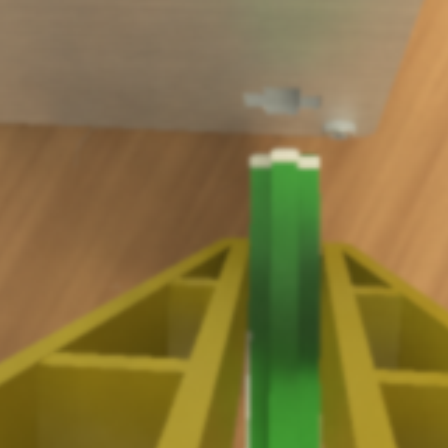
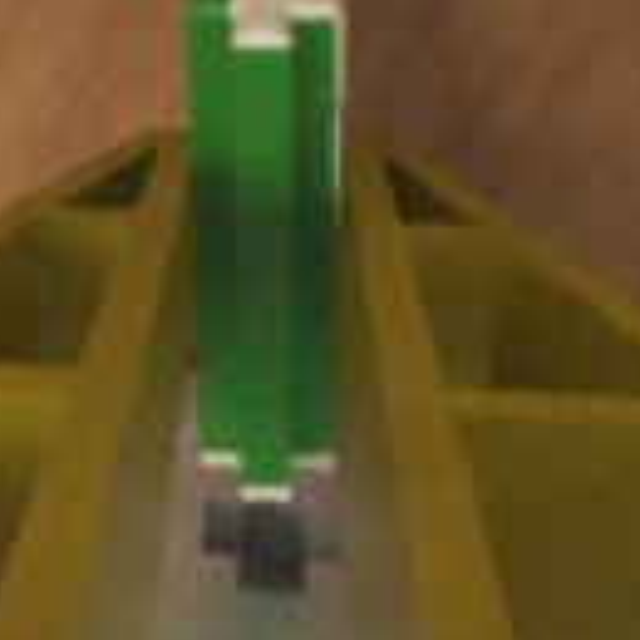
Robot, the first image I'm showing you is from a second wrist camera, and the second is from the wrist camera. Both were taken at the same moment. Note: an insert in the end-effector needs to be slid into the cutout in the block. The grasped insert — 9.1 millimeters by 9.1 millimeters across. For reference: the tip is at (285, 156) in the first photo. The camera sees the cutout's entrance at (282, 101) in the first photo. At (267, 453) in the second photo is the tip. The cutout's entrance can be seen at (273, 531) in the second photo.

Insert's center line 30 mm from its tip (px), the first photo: (283, 387)
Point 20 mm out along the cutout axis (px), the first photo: (275, 246)
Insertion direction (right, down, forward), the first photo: [0.05, -0.96, 0.29]
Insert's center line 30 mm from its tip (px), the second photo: (265, 127)
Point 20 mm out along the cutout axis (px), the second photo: (283, 338)
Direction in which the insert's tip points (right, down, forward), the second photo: [0.03, 0.83, 0.56]
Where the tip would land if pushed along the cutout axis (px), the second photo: (264, 522)
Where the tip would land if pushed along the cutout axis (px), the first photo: (287, 103)
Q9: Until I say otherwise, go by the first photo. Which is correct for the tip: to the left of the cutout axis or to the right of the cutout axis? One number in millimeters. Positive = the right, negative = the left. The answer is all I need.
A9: 0.7
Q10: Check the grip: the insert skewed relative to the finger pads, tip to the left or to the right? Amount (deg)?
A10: Left, 2°
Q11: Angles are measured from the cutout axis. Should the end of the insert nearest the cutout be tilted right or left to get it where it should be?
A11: right
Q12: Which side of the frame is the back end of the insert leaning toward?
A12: Right
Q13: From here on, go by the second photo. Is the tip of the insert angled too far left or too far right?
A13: Too far right
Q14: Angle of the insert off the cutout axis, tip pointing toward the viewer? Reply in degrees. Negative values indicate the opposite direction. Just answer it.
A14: 0
